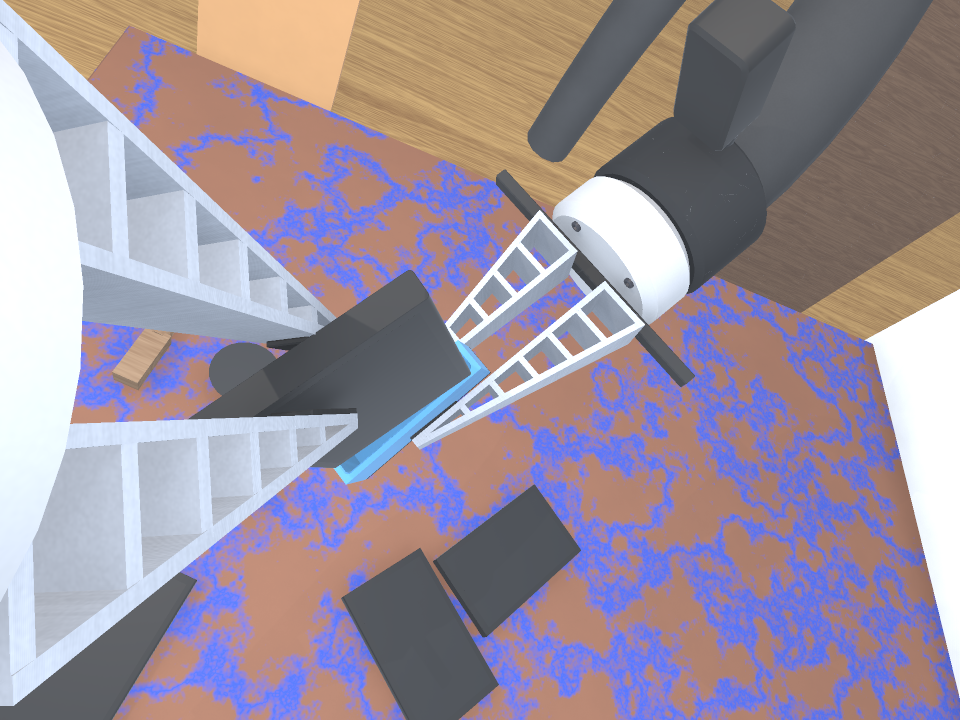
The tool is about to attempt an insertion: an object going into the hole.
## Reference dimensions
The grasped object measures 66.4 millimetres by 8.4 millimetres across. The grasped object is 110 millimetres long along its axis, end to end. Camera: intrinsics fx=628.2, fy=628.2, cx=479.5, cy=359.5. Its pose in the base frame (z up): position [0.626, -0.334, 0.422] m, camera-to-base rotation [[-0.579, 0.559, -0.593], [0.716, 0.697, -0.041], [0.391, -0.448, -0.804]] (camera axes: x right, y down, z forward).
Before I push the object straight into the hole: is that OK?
No. Tilt the object's tail end 5 degrees down in the image and 6 degrees away from the camera, pivoting on its tip. Twist it 5 degrees counterclockwise, as seen from its tail end. Then guide it straight in.
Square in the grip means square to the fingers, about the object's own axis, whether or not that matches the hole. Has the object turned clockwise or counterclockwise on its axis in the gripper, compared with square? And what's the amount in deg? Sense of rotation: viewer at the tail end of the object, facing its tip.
30 degrees counterclockwise
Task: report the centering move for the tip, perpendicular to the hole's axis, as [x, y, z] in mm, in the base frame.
[-0.1, 0.0, 0.1]
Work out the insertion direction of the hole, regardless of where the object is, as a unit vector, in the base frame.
[-0.63, 0.15, -0.76]
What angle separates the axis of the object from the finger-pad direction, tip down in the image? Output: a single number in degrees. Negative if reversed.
6
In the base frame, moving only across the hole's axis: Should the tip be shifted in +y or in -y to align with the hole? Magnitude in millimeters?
0.0 mm
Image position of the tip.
(397, 412)
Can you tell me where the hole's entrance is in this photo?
(401, 412)
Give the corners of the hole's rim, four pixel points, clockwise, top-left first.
(333, 456), (456, 349), (471, 367), (347, 474)
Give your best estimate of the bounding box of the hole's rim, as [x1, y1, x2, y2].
[333, 349, 471, 474]
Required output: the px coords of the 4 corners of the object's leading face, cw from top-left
(322, 451), (460, 356), (472, 373), (333, 469)
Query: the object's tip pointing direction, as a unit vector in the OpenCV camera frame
[0.07, 0.18, 0.98]
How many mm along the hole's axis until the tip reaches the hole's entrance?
4.9 mm
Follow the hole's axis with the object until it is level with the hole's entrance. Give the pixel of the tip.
(401, 412)
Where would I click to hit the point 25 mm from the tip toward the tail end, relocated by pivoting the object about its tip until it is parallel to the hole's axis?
(376, 411)
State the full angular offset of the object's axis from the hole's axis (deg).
7
